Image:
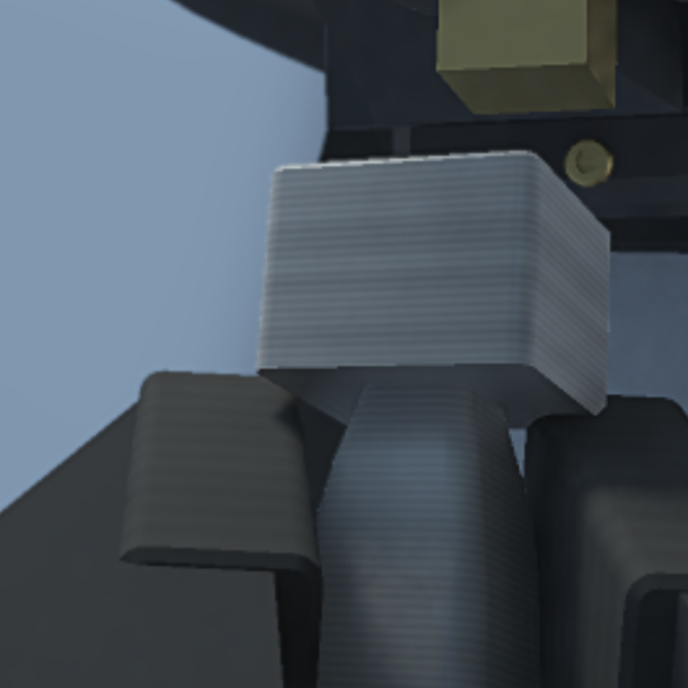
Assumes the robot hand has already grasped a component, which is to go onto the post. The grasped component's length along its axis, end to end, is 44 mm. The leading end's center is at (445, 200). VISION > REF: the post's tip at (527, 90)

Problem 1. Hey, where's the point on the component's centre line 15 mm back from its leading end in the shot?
(431, 475)
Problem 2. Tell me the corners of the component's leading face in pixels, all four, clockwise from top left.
(265, 165), (536, 147), (614, 233), (367, 245)
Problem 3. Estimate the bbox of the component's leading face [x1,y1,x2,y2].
[265, 147, 614, 245]
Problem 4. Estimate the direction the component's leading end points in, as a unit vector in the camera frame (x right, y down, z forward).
[0.08, -0.93, 0.35]
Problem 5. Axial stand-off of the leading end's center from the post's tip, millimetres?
6.9 mm
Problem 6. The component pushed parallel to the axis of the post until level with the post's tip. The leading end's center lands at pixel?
(449, 79)
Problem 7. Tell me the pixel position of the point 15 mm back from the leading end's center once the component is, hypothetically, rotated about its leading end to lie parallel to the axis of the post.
(434, 478)
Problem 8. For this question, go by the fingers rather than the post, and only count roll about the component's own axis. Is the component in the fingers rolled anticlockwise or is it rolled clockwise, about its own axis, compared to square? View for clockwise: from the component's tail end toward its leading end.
anticlockwise
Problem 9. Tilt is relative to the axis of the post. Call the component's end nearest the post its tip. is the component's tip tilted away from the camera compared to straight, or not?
yes
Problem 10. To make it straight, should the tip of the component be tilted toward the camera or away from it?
The tip should be tilted 3.1° toward the camera.
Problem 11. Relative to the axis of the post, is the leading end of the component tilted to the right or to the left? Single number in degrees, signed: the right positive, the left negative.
0.7
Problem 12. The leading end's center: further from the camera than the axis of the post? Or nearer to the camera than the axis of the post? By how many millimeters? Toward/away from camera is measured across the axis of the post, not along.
1.6 mm nearer
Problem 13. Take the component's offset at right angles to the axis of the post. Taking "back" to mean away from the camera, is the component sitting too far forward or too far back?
too far forward
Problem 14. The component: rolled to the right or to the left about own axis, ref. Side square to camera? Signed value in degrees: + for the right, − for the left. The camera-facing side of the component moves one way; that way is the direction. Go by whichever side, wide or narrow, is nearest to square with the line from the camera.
-20.2
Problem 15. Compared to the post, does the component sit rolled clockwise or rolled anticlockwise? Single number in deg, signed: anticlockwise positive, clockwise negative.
4.4
